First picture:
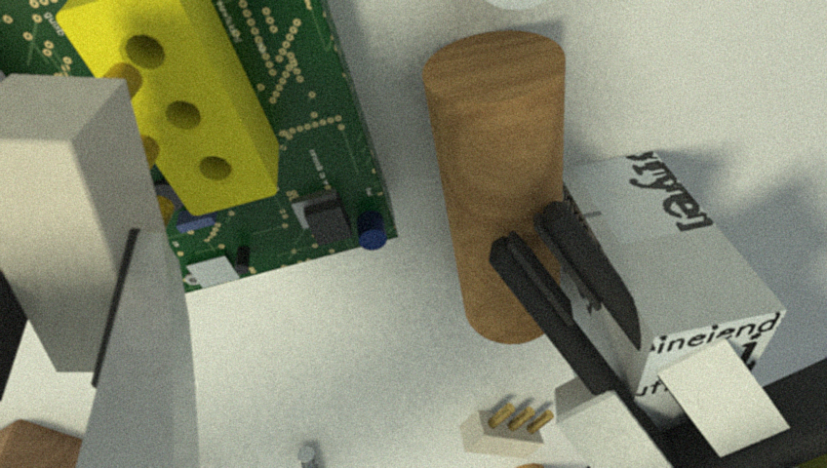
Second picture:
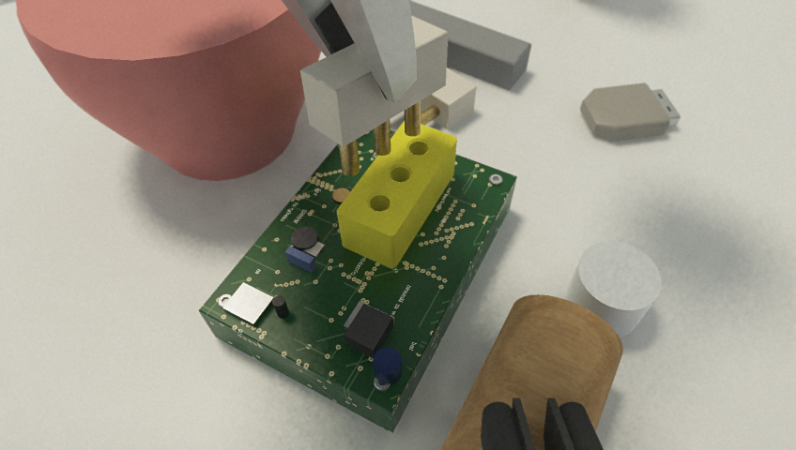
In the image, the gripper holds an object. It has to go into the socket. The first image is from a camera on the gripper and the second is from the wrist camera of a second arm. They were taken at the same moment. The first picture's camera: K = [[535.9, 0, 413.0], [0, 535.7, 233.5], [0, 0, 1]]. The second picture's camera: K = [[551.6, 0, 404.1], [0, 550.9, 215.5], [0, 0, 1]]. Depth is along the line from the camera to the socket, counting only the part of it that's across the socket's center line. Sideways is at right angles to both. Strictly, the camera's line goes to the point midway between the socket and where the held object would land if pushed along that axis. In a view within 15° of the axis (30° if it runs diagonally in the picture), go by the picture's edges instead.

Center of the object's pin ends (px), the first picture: (144, 147)
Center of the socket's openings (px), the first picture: (182, 117)
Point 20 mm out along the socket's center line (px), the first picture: (161, 188)
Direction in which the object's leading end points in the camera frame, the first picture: [-0.07, -0.62, 0.78]
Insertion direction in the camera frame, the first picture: [-0.15, -0.68, 0.72]
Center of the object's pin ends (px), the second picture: (382, 150)
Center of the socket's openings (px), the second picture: (400, 172)
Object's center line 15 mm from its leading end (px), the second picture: (380, 106)
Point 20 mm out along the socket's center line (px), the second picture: (399, 121)
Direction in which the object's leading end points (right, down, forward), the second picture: [0.01, 0.69, 0.72]
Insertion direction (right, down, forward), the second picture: [0.01, 0.61, 0.79]
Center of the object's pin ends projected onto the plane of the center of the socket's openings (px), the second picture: (383, 166)
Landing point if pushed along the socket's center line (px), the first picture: (152, 125)
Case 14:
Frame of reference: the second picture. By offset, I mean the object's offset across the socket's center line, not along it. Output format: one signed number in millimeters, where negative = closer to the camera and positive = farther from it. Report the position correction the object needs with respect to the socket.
-3
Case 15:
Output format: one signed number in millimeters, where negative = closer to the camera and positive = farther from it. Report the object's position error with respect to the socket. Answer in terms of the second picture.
3
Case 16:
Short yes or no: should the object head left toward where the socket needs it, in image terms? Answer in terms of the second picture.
No
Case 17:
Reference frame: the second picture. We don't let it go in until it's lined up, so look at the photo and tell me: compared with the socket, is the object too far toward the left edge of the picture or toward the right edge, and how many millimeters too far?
Toward the left edge, 5 mm
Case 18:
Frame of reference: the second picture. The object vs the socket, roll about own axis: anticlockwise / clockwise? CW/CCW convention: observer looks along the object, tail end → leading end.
Clockwise
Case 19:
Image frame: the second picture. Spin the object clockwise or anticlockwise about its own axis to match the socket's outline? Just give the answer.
Anticlockwise
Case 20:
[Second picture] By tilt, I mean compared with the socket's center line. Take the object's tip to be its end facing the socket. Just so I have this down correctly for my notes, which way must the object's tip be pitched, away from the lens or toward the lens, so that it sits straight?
Away
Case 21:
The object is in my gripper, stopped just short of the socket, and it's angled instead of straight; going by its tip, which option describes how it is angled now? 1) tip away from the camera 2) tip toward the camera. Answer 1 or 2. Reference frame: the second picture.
2
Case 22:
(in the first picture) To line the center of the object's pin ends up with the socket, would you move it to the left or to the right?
Right
